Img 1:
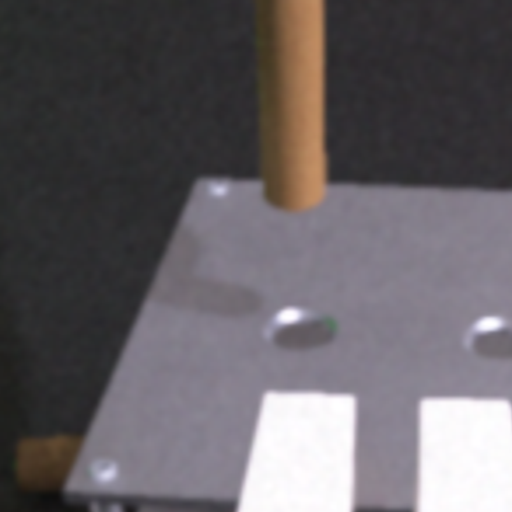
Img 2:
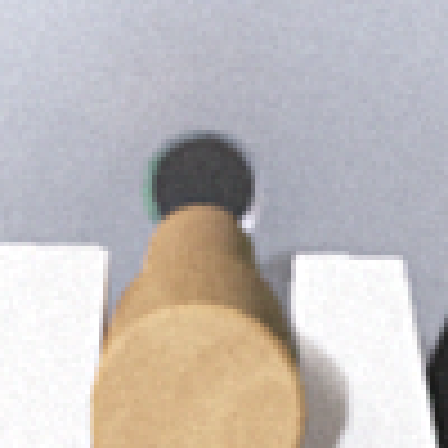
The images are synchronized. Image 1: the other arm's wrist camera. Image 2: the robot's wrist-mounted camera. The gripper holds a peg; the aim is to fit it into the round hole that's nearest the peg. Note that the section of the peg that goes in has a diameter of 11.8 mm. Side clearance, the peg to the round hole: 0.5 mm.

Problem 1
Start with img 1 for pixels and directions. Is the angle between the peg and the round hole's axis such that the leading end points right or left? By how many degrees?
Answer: Left, 1°
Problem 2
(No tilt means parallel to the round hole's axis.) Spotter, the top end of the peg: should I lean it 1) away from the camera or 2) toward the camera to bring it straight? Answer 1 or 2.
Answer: 1
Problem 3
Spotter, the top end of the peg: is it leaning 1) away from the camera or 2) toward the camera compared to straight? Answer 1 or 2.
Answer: 2
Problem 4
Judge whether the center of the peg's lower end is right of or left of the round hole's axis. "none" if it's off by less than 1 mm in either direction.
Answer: none
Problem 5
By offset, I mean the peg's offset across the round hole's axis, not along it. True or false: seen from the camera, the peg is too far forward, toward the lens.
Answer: False
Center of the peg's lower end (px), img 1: (293, 198)
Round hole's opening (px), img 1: (300, 329)
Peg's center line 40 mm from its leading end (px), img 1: (288, 12)
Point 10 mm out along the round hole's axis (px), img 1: (299, 288)
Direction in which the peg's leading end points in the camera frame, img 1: [-0.04, 0.78, 0.63]
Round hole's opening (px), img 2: (203, 189)
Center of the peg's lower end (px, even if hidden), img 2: (201, 259)
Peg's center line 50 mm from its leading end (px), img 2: (199, 335)
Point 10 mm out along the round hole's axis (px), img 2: (202, 206)
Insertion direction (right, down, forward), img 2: [-0.03, -0.19, 0.98]
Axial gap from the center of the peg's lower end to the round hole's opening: 29.4 mm
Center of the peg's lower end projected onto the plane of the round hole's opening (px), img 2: (203, 204)
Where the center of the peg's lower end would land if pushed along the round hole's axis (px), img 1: (299, 325)
